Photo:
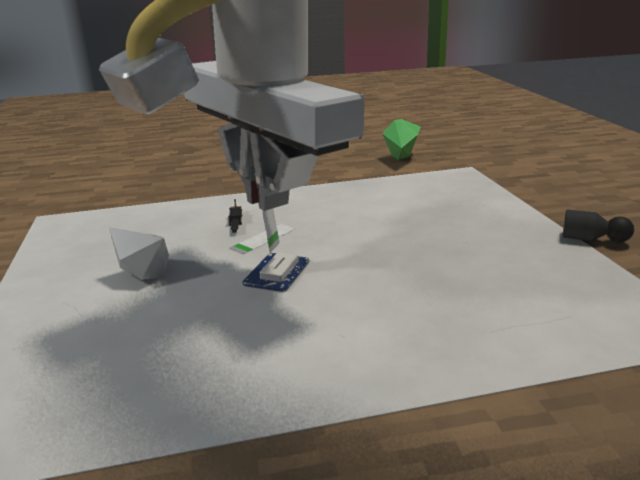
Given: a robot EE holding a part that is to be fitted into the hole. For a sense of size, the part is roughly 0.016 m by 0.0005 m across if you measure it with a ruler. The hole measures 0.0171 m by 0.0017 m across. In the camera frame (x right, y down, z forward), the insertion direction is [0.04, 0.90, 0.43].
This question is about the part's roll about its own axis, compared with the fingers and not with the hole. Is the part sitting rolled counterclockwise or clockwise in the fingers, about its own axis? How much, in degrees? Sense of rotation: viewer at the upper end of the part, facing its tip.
32° counterclockwise

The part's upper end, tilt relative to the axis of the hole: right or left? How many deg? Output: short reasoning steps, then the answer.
Tip at [274, 248]
20 mm back along its center line: [269, 220]
If it were straight, that would be at [272, 220]
The difference has a component of 2.8 px left
At about 1.52 px/mm, that's 2.8 / 1.52 = 1.8 mm
Its upper end leans asin(1.8 / 20) = 5° that way, so its tip points right
Final answer: 5° left

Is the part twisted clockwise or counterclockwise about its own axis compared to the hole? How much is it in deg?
0°

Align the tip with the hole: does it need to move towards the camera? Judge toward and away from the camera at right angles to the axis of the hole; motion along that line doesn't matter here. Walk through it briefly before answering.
Tip at [274, 248], hole at [279, 263]
Gap along the axis ≈ 10.1 mm
Pushed straight in, it lands at [275, 261]
Its miss has a component of 2.0 px away from the camera
Scale that way ≈ 0.67 px/mm
Offset = 2.0 / 0.67 = 3.0 mm
Final answer: Yes

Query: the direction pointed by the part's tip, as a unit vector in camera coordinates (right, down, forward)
[0.13, 0.91, 0.39]

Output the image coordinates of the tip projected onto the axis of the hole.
[278, 249]
